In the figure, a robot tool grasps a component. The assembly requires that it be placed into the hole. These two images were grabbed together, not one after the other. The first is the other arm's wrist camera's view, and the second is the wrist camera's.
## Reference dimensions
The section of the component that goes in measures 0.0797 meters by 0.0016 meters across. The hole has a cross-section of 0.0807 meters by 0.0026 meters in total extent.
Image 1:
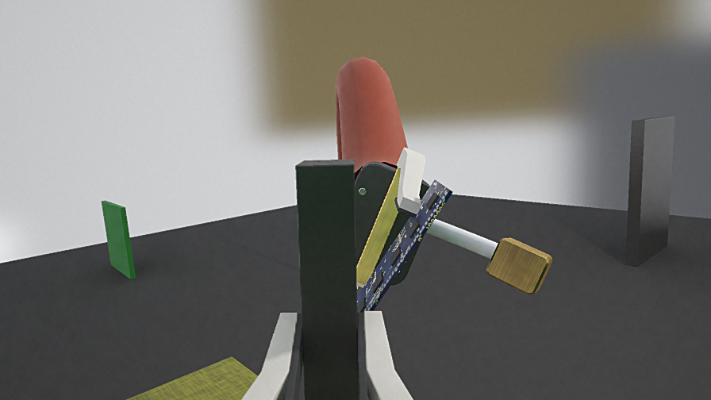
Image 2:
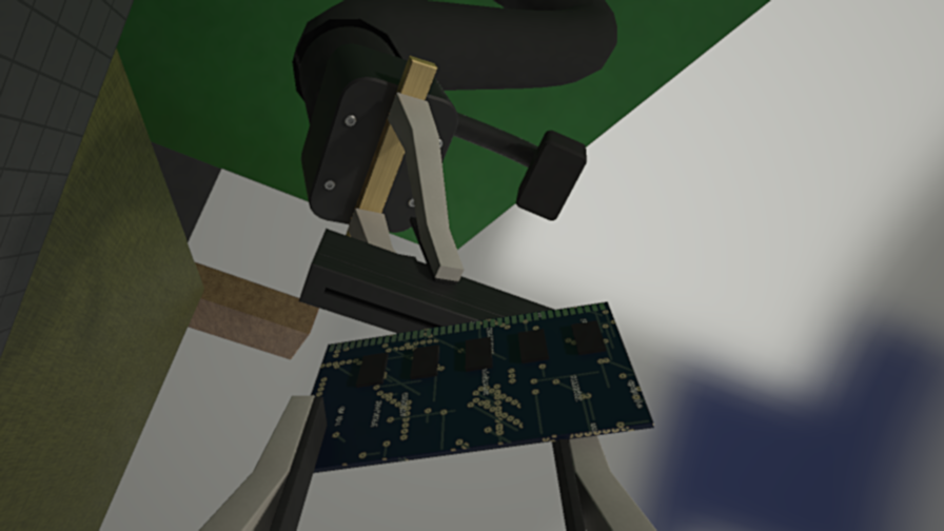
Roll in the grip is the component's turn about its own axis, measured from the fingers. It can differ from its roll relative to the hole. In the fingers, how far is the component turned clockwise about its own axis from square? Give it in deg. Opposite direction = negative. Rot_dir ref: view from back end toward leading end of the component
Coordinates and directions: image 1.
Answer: -10

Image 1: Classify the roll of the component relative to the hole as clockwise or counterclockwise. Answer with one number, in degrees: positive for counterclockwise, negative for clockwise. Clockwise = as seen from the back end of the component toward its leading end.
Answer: +33

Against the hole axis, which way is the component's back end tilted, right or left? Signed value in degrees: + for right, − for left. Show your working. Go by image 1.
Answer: Leading end at (394, 275)
30 mm back along its center line: (392, 256)
If it were straight, that would be at (389, 255)
The difference has a component of 3.4 px right
At about 2.18 px/mm, that's 3.4 / 2.18 = 1.6 mm
Its back end leans asin(1.6 / 30) = 3° that way, so its leading end points left
=> +3

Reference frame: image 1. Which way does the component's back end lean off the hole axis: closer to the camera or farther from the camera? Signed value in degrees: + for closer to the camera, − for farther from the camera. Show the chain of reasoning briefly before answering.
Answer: Leading end at (394, 275)
30 mm back along its center line: (392, 256)
If it were straight, that would be at (389, 255)
The difference has a component of 1.7 px farther from the camera
At about 2.11 px/mm, that's 1.7 / 2.11 = 0.8 mm
Its back end leans asin(0.8 / 30) = 2° that way, so its leading end points closer to the camera
=> -2

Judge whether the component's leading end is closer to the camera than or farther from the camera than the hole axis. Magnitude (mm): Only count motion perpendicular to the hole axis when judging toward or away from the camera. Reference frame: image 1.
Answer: 2.2 mm farther
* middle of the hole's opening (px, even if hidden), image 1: (333, 299)
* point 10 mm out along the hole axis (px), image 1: (334, 289)
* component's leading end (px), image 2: (465, 325)
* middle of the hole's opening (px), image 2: (440, 328)
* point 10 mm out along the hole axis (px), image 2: (439, 347)
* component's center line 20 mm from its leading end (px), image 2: (464, 369)
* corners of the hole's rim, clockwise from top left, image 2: (328, 288), (547, 361), (544, 366), (326, 294)
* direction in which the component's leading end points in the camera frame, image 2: [0.01, -0.48, 0.88]
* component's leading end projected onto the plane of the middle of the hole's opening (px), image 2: (465, 274)
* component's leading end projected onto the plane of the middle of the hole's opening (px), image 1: (402, 299)

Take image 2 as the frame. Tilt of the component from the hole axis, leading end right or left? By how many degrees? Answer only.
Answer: 0°
